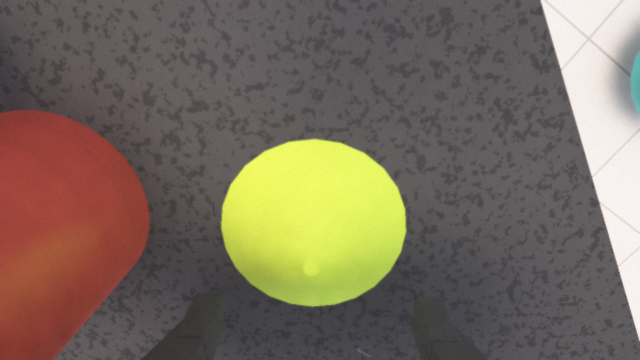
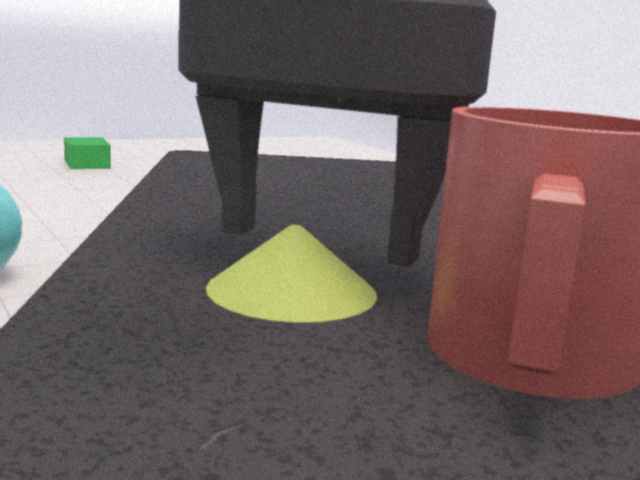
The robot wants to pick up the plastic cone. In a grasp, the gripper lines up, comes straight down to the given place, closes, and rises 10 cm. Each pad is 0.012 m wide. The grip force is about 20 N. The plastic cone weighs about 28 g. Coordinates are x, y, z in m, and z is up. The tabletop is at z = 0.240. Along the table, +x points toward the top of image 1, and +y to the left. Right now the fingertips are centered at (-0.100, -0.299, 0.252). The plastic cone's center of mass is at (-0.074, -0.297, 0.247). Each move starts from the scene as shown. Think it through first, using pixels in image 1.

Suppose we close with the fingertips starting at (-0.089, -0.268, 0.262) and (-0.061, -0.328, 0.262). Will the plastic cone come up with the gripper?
Open fingertips: (219, 303) and (416, 225)
Their height above the table: 0.022 m
Way in: clear.
The fingers overlap it by 0.003 m from their tips.
They meet a corner or a slope.
That's too steep for friction to hold.
Answer: No.

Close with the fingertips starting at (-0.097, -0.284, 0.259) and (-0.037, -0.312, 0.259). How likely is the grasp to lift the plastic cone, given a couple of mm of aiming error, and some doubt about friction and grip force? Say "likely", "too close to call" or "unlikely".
Open fingertips: (271, 315) and (363, 139)
Their height above the table: 0.019 m
Way in: clear.
The fingers overlap it by 0.007 m from their tips.
They meet a corner or a slope.
That's too steep for friction to hold.
Answer: unlikely
